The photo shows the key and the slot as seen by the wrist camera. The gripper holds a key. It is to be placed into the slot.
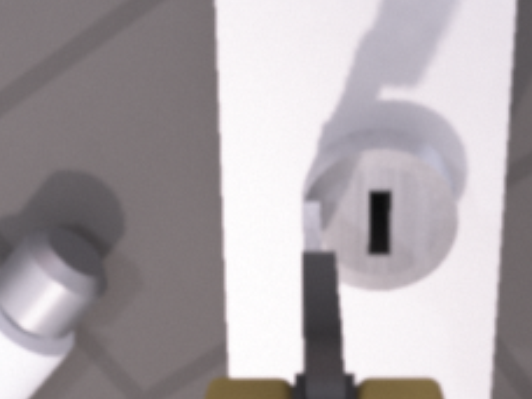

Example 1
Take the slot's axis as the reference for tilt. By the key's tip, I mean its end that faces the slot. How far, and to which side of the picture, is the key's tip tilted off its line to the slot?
2° to the left
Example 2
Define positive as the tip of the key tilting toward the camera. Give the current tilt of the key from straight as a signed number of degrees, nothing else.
-2
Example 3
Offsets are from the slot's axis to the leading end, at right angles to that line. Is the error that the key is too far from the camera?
No
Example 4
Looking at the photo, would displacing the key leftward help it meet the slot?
No
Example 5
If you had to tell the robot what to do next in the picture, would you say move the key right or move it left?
I'd say move it right.
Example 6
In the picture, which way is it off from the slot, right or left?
left
